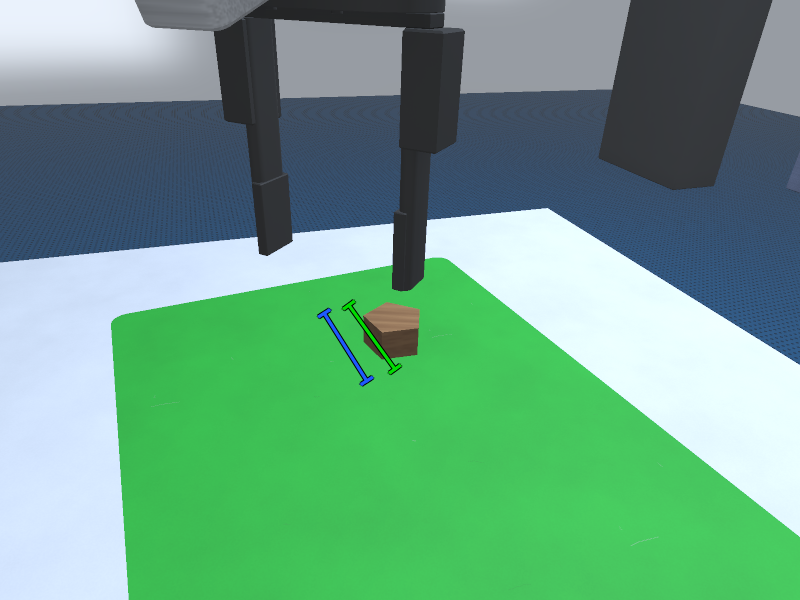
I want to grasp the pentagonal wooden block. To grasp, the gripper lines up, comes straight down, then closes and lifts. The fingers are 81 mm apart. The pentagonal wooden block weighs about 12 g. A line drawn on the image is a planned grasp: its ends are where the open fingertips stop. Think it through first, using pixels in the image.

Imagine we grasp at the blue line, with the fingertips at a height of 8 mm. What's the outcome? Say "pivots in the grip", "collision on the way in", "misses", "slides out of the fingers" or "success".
Open fingertips: (324, 313) and (366, 380)
Way in: clear.
Between the pads: nothing. They close 6 mm to the side of it.
Answer: misses
